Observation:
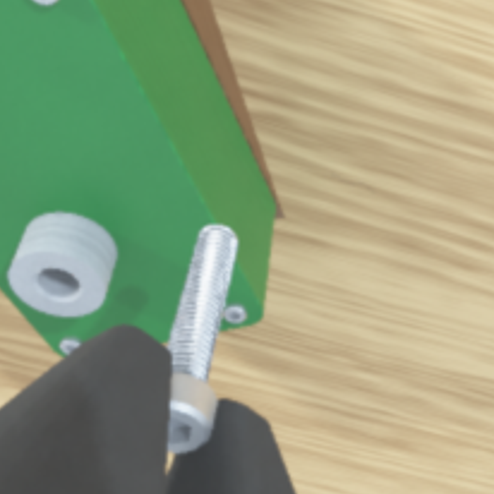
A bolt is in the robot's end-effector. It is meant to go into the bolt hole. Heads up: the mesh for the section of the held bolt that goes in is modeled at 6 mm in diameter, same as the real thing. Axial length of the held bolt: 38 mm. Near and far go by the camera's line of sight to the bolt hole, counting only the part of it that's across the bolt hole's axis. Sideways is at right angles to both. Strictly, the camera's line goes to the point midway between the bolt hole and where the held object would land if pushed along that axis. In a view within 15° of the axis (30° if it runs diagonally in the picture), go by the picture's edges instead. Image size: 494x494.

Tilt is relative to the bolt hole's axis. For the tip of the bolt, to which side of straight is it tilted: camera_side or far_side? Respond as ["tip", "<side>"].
["tip", "far_side"]

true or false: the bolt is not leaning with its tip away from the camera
false

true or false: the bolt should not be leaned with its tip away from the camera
true

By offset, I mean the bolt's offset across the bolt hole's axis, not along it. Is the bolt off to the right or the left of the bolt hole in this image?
The right

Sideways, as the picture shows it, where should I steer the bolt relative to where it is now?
Further left

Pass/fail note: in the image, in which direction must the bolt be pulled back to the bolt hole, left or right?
Left

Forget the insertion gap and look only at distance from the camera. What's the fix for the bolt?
Move it away from the camera.

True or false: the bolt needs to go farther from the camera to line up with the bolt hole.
True

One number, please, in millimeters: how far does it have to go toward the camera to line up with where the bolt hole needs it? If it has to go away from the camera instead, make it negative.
-32.4 mm

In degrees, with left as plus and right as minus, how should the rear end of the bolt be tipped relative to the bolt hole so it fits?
-3°
